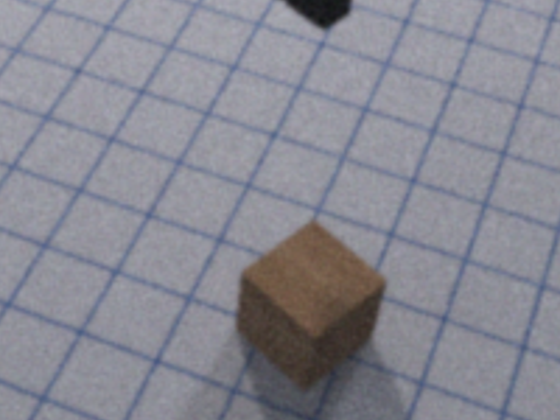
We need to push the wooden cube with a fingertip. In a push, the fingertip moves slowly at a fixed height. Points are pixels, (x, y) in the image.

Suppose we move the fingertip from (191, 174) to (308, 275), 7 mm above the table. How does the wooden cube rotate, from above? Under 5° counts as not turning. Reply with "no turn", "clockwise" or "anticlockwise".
clockwise
